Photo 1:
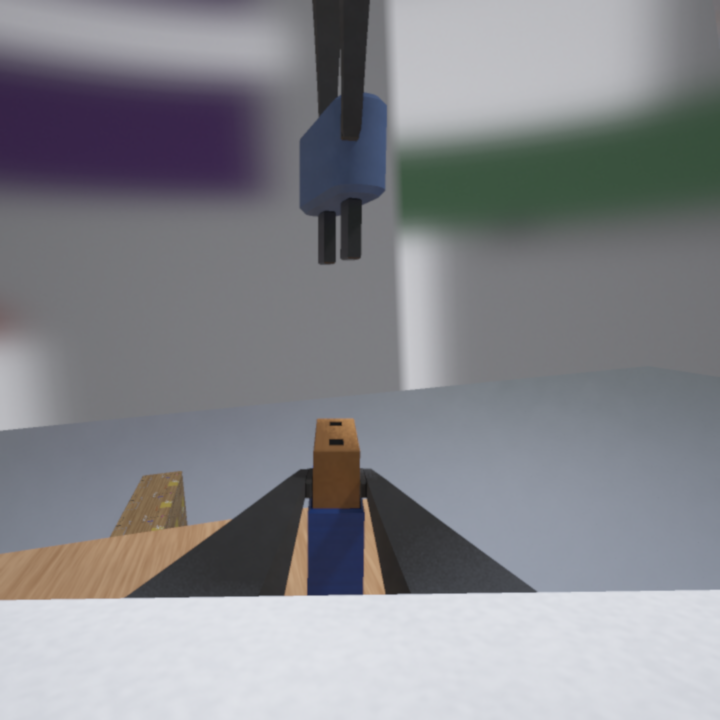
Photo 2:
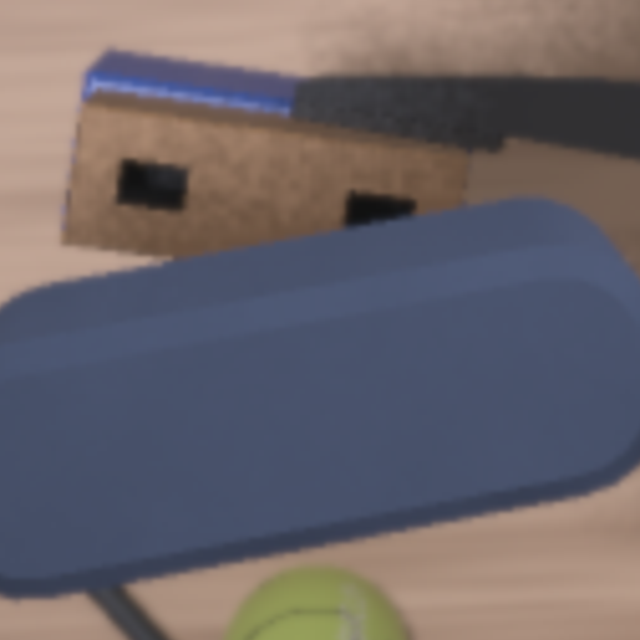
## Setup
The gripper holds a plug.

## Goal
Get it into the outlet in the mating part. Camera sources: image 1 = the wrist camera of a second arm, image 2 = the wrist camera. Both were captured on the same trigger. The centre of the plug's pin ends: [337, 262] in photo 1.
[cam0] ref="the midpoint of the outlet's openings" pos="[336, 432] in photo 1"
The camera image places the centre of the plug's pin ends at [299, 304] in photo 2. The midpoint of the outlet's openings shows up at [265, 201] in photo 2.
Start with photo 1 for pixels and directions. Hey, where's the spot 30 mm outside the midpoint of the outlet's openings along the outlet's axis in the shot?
[336, 339]
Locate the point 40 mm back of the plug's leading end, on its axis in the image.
[339, 123]
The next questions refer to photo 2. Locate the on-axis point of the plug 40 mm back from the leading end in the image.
[296, 423]
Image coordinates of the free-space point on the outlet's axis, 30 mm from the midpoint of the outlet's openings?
[259, 249]
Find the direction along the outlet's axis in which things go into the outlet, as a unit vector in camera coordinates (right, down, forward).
[-0.05, 0.05, 1.00]
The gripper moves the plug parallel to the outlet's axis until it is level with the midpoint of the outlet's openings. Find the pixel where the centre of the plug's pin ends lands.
[302, 207]
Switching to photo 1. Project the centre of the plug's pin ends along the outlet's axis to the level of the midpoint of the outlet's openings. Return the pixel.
[336, 435]
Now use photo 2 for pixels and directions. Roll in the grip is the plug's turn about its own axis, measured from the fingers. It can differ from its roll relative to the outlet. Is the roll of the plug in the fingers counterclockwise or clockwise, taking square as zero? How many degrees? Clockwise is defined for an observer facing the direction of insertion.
Counterclockwise, 11 deg
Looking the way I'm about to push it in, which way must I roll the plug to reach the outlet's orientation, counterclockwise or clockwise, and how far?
Clockwise, 18°.
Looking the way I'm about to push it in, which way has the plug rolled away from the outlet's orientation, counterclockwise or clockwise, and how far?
Counterclockwise, 18°.
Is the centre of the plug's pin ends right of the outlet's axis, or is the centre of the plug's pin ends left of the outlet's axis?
Right
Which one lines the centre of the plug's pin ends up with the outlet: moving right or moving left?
Left
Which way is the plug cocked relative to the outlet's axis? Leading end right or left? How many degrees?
0 deg
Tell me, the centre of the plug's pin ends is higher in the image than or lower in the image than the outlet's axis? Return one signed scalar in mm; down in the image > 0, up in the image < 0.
0.6
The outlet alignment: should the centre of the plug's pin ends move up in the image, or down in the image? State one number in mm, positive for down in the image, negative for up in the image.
-0.6
